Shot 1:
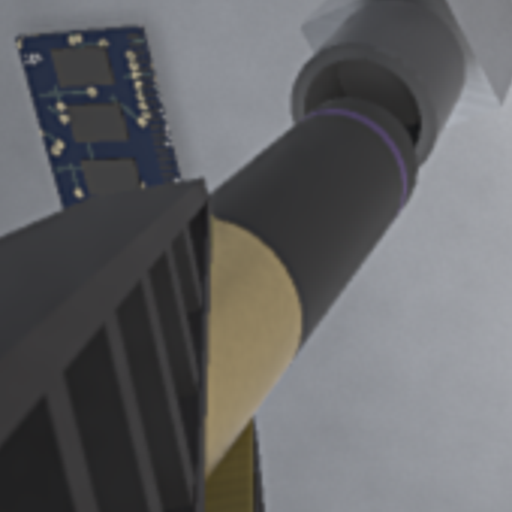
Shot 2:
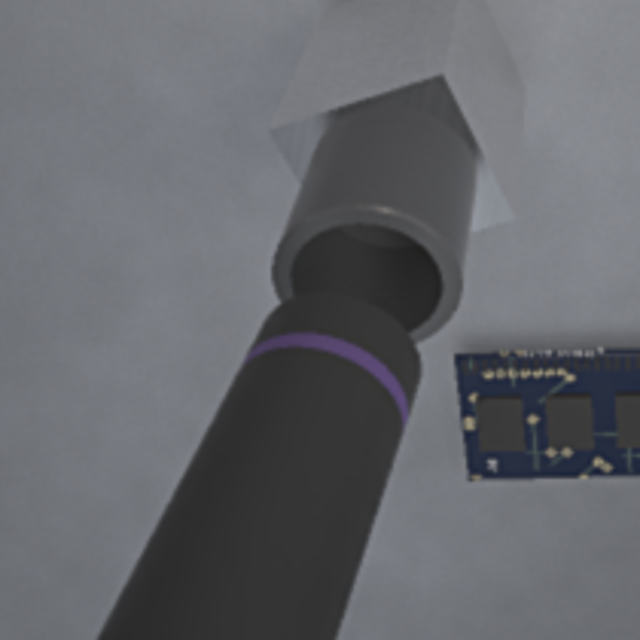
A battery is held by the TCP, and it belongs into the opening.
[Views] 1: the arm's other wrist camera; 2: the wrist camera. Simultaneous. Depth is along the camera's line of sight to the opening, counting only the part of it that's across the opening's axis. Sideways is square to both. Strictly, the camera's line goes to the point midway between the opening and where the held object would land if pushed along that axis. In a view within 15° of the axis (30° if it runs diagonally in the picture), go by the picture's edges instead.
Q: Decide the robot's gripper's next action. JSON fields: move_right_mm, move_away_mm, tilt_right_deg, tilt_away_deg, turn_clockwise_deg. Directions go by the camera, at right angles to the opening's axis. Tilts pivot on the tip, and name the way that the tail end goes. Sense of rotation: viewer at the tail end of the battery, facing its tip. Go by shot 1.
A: {"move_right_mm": -2.8, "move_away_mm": 2.0, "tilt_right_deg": 5, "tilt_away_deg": 6, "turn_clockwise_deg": 0}
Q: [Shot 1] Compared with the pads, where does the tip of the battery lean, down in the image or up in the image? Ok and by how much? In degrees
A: Down, 7°
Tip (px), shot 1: (355, 160)
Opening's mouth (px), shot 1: (361, 116)
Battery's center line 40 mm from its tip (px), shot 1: (228, 293)
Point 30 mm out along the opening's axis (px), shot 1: (290, 217)
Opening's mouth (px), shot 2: (366, 283)
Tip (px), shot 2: (341, 354)
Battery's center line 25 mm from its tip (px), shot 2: (245, 582)
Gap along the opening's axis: 14 mm
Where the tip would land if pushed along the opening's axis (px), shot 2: (366, 261)
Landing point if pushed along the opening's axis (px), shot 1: (383, 117)
